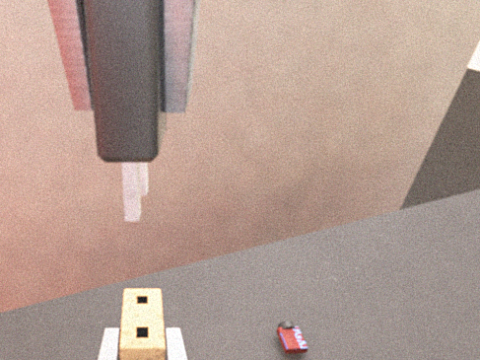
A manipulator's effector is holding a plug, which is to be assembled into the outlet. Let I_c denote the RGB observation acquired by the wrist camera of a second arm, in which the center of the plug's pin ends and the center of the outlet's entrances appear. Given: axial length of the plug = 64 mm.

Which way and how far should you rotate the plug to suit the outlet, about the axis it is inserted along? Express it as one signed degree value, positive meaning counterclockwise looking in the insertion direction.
+6°
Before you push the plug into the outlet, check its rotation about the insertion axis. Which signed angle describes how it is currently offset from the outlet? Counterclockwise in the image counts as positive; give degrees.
-6°
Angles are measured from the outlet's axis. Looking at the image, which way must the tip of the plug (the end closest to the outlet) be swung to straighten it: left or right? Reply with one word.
left
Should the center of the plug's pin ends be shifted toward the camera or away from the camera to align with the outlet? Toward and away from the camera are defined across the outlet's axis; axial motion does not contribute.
away
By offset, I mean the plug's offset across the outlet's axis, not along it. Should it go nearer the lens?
No
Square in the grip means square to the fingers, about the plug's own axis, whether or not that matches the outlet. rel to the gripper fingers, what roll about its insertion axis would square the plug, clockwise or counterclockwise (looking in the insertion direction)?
clockwise
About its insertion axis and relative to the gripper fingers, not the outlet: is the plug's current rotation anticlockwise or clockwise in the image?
anticlockwise
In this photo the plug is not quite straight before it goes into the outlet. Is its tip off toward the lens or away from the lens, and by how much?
Away from the lens, 2°
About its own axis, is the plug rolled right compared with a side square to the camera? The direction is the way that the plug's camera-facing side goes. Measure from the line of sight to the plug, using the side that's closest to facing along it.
no
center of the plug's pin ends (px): (137,205)
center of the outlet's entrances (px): (142,314)
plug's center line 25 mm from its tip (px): (134,122)
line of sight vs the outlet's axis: 56°
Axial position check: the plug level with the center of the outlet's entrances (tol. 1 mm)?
no
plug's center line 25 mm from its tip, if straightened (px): (137,121)
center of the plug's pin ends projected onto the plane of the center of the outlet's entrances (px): (138,316)
